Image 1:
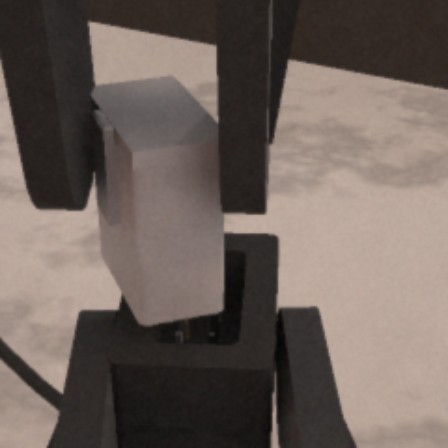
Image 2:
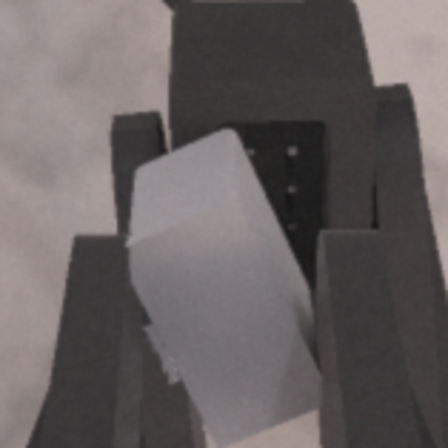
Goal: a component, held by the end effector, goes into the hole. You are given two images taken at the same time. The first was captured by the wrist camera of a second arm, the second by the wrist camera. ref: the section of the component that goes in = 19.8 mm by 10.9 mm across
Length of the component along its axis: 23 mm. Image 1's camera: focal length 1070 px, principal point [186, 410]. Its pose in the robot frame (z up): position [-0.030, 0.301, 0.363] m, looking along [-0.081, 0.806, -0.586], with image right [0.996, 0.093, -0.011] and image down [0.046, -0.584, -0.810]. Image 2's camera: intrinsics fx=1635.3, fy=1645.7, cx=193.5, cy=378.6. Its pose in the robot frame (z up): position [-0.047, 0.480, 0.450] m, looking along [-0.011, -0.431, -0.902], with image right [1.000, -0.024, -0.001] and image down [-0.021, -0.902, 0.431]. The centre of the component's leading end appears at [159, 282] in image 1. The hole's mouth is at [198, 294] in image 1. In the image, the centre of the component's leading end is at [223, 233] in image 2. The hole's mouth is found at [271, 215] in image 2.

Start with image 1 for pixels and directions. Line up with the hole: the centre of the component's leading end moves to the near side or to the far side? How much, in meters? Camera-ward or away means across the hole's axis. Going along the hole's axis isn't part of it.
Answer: far side, 0.0001 m
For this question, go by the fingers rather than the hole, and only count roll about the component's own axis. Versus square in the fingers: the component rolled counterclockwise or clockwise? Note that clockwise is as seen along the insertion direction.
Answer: counterclockwise
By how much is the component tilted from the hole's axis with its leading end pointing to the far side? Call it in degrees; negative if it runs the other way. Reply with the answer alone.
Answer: -6
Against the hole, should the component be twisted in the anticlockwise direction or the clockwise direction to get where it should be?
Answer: clockwise
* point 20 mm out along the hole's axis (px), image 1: [195, 157]
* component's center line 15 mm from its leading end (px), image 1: [156, 173]
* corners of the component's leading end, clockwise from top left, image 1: [99, 254], [176, 241], [225, 312], [140, 328]
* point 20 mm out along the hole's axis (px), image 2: [279, 316]
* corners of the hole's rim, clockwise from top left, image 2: [212, 122], [331, 120], [327, 302], [216, 304]
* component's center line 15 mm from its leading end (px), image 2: [225, 293]
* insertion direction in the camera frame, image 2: [0.01, -0.54, 0.84]
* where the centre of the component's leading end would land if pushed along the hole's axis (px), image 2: [223, 223]
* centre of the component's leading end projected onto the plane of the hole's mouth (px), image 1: [160, 296]
